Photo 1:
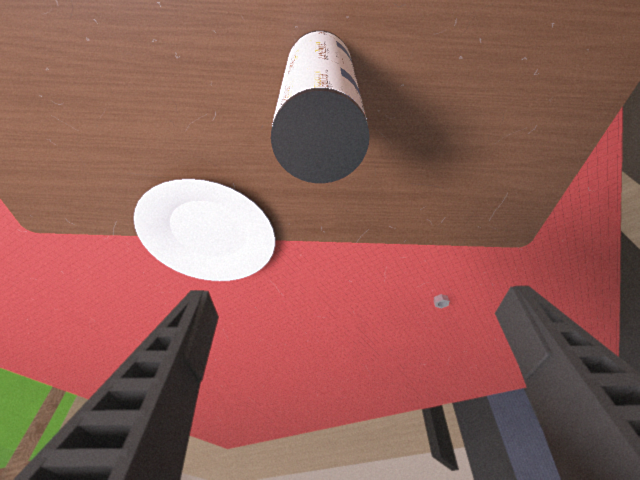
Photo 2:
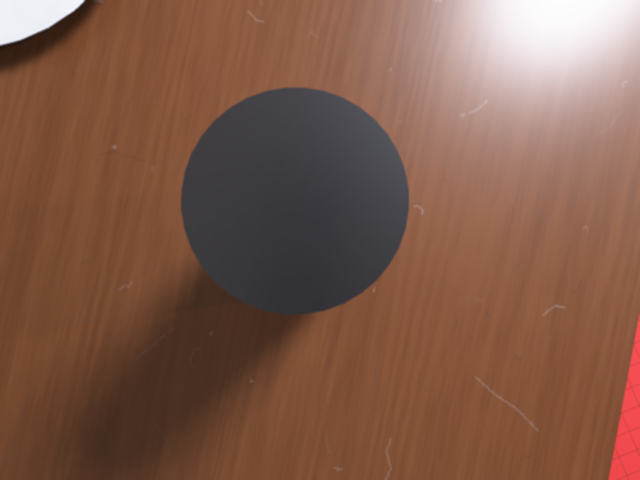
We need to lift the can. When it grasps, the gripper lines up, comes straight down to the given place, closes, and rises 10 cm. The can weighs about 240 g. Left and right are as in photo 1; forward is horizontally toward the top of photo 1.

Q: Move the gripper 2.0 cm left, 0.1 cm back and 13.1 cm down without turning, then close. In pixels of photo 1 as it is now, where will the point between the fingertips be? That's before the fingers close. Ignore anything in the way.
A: (304, 123)

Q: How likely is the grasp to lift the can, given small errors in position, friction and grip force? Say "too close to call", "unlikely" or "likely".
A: likely

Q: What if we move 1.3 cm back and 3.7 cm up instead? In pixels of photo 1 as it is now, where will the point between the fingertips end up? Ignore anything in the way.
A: (365, 452)

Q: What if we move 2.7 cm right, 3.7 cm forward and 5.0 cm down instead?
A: (432, 116)
